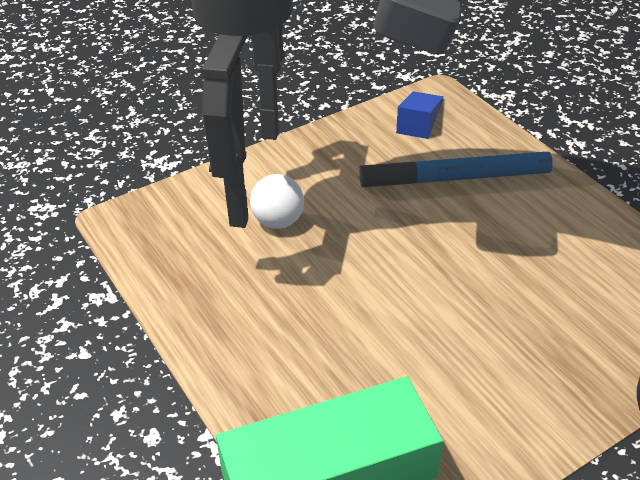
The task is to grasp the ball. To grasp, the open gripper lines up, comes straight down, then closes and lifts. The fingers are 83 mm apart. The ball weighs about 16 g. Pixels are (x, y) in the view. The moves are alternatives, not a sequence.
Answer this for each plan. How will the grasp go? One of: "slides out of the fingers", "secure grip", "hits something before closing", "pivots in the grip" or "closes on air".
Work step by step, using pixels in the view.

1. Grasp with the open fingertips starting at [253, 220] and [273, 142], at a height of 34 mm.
Way in: clear.
The fingers overlap it by 2 mm from their tips.
They meet a corner or a slope.
That's too steep for friction to hold.
Answer: slides out of the fingers

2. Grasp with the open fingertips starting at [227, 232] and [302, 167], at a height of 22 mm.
Way in: clear.
The fingers overlap it by 15 mm from their tips.
Width at the pads: 35 mm
Once gripped, the pads press on it about 10° from head-on.
Weight: about 16 g
Center of mass: [277, 201], 5 mm horizontally from the middle of where it's gripped
The pads can hold that.
Answer: secure grip

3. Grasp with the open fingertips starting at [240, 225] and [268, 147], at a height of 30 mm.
Way in: clear.
The fingers overlap it by 4 mm from their tips.
They meet a corner or a slope.
That's too steep for friction to hold.
Answer: slides out of the fingers
